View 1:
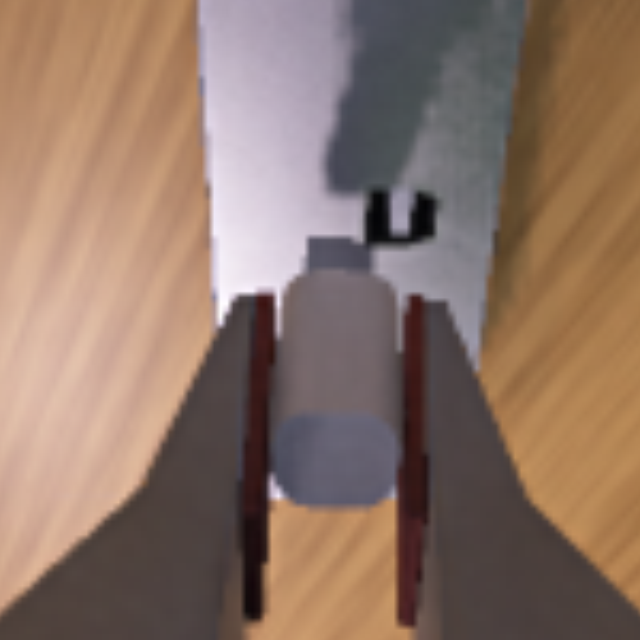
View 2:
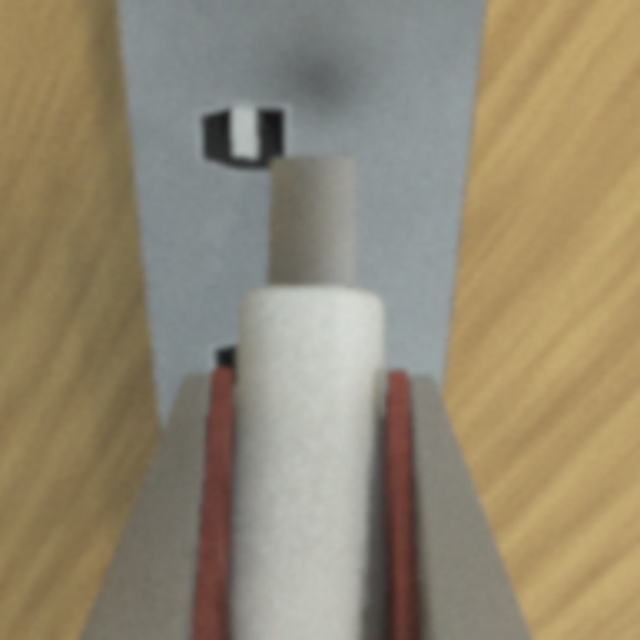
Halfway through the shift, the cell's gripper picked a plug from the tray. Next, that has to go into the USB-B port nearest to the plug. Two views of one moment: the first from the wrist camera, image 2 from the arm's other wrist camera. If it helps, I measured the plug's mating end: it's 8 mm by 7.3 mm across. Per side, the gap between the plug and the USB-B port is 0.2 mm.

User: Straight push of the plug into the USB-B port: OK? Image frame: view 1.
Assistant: No. Swing the plug's rear end 21.9° away from the viewer, pivoting on its tip. Move the plug 6.8 mm to the right and 2.1 mm toward the viewer. Then guide it straight in.
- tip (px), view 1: (340, 270)
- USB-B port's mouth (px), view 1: (401, 217)
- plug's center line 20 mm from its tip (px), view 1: (338, 350)
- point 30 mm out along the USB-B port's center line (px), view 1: (412, 427)
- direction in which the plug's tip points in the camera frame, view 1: [0.02, -0.49, 0.87]
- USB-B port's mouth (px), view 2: (243, 139)
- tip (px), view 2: (313, 169)
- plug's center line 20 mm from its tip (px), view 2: (309, 400)
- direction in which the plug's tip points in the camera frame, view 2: [0.01, -0.87, 0.49]
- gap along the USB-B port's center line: 5.8 mm
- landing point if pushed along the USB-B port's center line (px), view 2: (315, 122)
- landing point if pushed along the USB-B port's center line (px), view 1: (339, 233)
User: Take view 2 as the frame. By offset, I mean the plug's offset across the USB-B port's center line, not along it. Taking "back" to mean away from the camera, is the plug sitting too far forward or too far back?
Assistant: too far forward
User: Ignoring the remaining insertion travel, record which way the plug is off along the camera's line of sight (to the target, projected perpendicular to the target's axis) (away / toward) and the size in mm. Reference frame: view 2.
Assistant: Toward, 2.9 mm
